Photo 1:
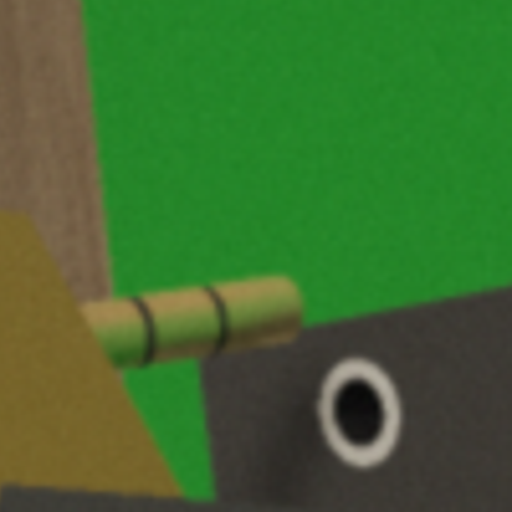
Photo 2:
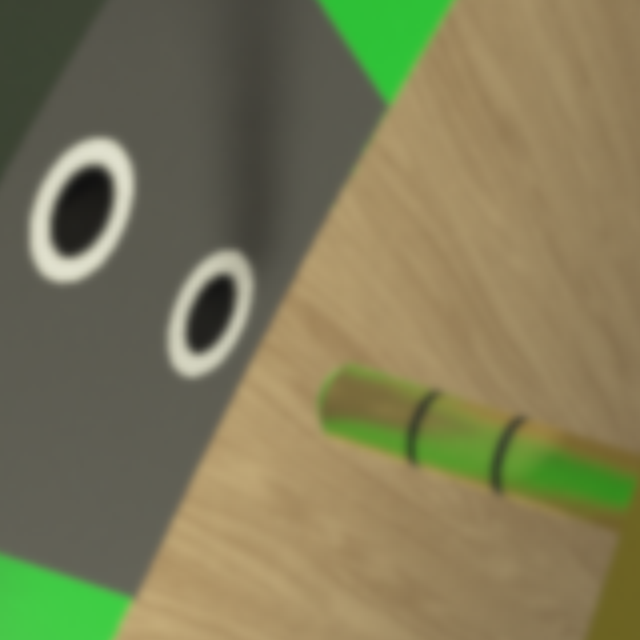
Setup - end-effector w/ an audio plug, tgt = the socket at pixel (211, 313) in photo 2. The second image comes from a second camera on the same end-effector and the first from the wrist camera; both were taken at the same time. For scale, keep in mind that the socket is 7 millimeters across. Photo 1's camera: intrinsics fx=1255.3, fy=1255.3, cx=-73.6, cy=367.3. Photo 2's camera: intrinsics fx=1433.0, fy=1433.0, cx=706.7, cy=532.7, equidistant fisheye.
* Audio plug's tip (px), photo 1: [289, 307]
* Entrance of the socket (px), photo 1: [358, 412]
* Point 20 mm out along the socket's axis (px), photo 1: [190, 431]
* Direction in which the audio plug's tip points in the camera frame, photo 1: [0.92, -0.15, 0.35]
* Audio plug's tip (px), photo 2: [332, 398]
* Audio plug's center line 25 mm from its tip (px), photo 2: [608, 487]
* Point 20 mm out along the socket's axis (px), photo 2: [426, 407]
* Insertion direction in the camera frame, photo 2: [-0.90, -0.39, 0.18]
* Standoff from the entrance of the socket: 7.7 mm
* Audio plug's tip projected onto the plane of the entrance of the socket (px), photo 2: [258, 365]
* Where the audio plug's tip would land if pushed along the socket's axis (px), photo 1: [351, 304]
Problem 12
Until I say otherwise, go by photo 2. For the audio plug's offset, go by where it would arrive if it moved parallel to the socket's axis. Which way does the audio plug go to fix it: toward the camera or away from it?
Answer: Toward the camera, 10.2 mm.
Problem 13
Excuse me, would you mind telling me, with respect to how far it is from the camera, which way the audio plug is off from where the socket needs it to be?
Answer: Too far from the camera
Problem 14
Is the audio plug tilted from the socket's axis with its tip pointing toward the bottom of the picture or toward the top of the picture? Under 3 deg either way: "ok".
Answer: Down
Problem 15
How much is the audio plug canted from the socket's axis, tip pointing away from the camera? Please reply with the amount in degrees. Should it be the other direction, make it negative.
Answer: 3
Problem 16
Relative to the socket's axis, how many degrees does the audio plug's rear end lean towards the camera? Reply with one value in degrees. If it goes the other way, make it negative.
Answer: 3
